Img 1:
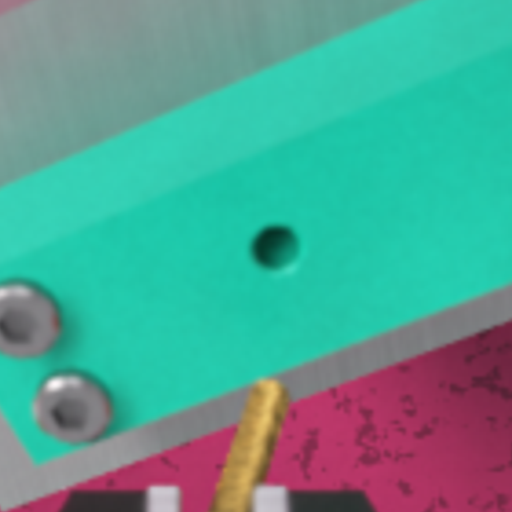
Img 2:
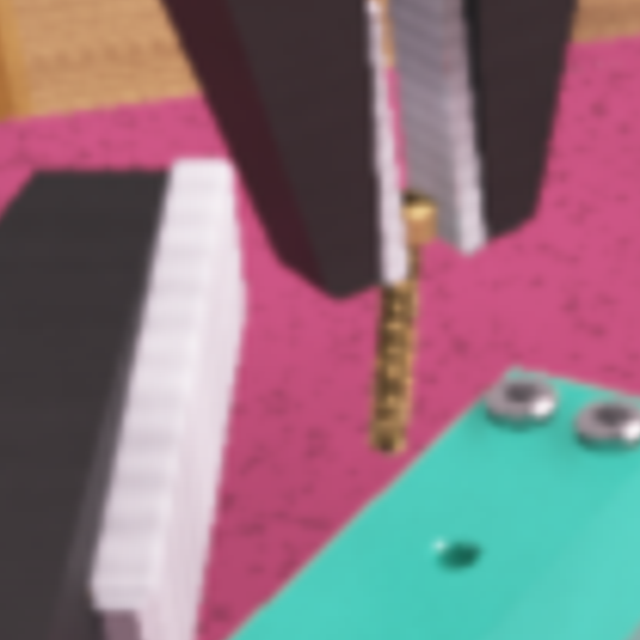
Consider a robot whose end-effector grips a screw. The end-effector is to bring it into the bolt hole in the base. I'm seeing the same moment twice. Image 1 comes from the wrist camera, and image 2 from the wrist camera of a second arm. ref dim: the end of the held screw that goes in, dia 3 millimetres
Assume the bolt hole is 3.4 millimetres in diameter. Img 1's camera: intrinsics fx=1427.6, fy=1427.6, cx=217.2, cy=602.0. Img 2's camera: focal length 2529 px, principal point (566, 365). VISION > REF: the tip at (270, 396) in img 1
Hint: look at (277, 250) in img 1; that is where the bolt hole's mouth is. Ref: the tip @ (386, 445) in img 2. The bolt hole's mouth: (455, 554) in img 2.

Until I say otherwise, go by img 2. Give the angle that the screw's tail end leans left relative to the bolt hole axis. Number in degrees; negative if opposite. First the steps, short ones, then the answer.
Tip at (386, 445)
10 mm back along its center line: (396, 324)
If it were straight, that would be at (373, 331)
The difference has a component of 23.4 px right
At about 13.77 px/mm, that's 23.4 / 13.77 = 1.7 mm
Its tail end leans asin(1.7 / 10) = 10° that way, so its tip points left
Final answer: -10
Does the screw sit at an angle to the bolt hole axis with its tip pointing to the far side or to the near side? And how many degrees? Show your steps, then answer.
If it were straight, the screw would be seen about 57° from end-on
It's seen about 63° from end-on
Its tail end leans 63 - 57 = 6° to the far side, so its tip points to the near side
Final answer: 6° to the near side
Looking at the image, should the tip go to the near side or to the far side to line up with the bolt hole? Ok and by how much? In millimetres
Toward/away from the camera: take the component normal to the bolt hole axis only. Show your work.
Img 2: tip at (386, 445), bolt hole at (455, 554)
Img 1: tip at (270, 396), bolt hole at (277, 250)
Let g be the gap along the axis, d the offset away from img 2's camera, and s the offset to the right in img 2
s ≈ -4.1 mm
In img 2 it looks 8.7 mm out along the axis: 0.81 g + 0.58 d + 0.01 s = 8.7
In img 1 it looks -1.2 mm across the axis (right is positive): -0.58 d - 0.81 s = -1.2
Solving: g = 5.2 mm, d = 7.8 mm
Final answer: 7.8 mm to the near side
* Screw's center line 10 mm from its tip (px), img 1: (244, 476)
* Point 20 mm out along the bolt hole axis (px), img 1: (287, 404)
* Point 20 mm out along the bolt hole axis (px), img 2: (431, 322)
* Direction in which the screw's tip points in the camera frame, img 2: [-0.10, 0.91, 0.41]
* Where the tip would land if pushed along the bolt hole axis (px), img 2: (393, 500)
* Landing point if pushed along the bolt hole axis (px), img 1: (268, 359)
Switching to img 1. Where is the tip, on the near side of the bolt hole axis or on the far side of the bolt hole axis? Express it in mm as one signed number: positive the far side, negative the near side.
+8.8
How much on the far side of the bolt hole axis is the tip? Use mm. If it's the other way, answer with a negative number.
+8.8
